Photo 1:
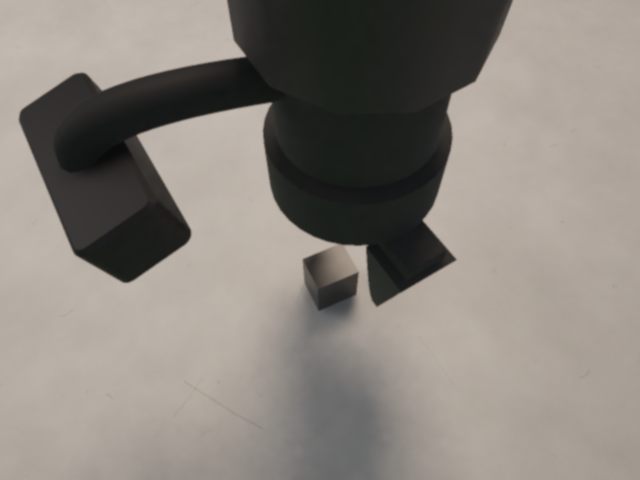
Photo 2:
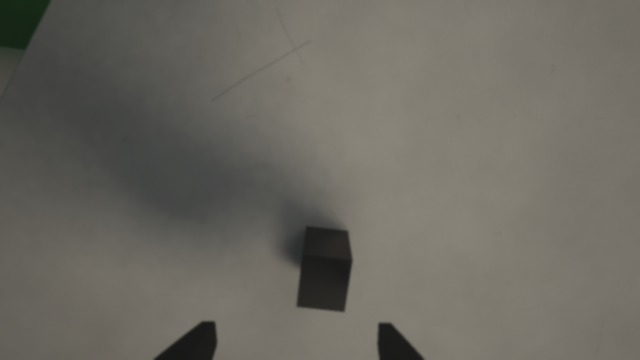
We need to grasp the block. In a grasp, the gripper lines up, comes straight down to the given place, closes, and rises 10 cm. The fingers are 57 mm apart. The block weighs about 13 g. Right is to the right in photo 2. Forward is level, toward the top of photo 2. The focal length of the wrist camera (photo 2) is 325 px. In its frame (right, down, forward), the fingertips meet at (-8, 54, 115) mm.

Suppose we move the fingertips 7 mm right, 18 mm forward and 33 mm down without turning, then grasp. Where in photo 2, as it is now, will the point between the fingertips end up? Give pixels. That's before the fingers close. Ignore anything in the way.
(318, 244)

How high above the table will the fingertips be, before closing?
19 mm

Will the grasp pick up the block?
Yes
